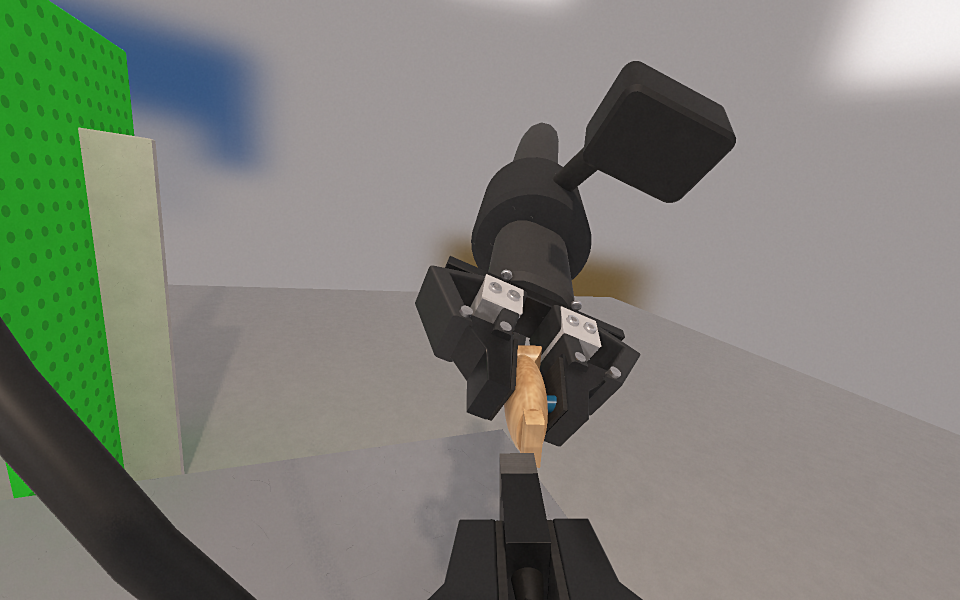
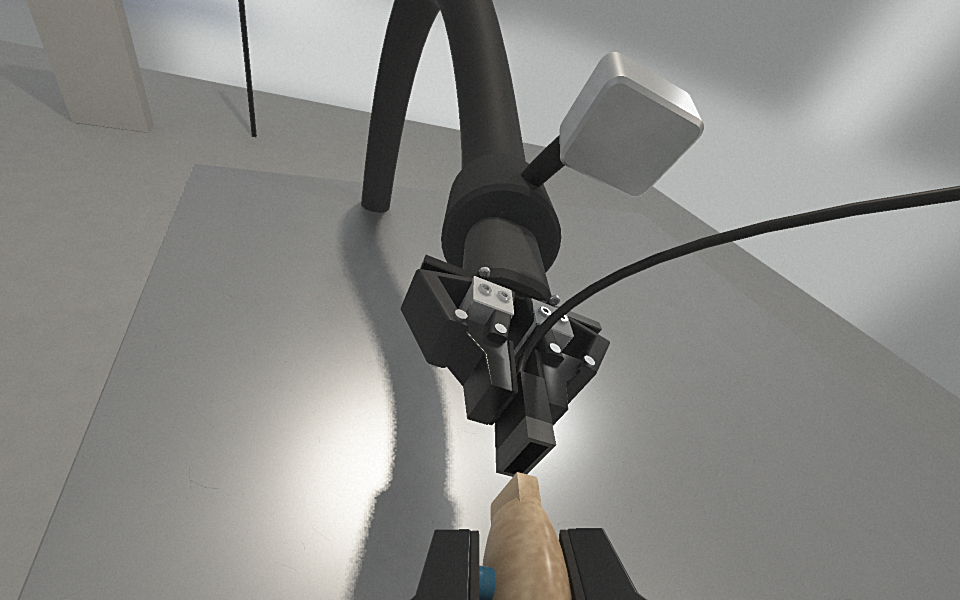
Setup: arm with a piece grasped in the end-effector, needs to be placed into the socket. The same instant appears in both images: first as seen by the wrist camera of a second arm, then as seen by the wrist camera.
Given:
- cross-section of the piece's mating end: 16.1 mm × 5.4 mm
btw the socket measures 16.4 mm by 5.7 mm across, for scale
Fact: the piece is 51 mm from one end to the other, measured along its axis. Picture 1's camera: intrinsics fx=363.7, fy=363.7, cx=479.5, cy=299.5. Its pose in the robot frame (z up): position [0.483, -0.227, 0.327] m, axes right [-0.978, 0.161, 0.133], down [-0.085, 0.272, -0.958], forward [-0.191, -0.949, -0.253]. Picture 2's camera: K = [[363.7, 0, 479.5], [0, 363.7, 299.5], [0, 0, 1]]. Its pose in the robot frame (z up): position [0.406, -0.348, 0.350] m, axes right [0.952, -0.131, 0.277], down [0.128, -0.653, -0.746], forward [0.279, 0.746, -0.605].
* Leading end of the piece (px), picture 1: (533,446)
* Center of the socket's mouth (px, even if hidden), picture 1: (516,483)
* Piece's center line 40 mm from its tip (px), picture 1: (519,373)
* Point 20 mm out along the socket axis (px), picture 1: (510,433)
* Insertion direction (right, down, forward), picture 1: [0.00, 0.31, -0.95]
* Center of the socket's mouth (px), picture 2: (525,459)
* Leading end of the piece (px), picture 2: (512,490)
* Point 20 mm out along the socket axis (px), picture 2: (533,538)
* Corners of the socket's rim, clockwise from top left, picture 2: (530,441), (548,446), (520,475), (503,471)
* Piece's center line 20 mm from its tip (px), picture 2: (520,587)
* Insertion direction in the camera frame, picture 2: [0.00, -0.58, 0.81]
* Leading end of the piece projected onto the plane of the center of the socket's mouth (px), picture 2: (510,450)
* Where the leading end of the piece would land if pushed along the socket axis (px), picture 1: (539,476)
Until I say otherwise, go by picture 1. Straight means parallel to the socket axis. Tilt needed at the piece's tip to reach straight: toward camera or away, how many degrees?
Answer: Toward, 2°
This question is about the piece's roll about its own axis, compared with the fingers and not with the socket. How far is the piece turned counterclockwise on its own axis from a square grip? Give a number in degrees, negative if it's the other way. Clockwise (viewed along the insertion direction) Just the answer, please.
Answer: -22
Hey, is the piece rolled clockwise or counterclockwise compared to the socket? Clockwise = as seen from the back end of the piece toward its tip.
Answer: Counterclockwise
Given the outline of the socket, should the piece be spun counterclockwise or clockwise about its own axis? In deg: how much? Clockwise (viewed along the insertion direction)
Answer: Clockwise, 2 degrees
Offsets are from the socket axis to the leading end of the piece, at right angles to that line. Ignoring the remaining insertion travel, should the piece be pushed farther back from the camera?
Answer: Yes.
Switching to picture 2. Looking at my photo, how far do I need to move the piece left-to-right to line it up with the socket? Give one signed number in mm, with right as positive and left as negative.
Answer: +4 mm
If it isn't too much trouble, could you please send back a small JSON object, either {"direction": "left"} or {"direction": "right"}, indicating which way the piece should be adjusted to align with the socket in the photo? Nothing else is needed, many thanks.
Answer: {"direction": "right"}
